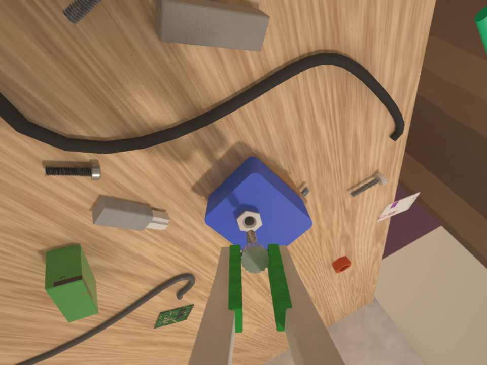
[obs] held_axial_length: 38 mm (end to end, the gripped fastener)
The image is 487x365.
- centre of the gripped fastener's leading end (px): (250, 233)
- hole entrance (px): (249, 222)
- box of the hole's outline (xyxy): [244, 218, 254, 226]
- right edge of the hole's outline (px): (254, 221)
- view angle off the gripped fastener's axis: 19°
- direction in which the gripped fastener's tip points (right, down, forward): [-0.03, -0.15, 0.99]
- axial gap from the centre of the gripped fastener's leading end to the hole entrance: 12.8 mm
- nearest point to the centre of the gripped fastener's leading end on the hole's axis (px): (250, 233)
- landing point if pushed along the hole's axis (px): (249, 222)

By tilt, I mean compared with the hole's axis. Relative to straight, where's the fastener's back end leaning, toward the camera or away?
It's leaning toward the camera.

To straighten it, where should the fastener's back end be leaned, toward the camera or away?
It should be leaned away from the camera.

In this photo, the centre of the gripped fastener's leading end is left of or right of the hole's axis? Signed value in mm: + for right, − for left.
0.2
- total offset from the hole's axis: 0.3 mm
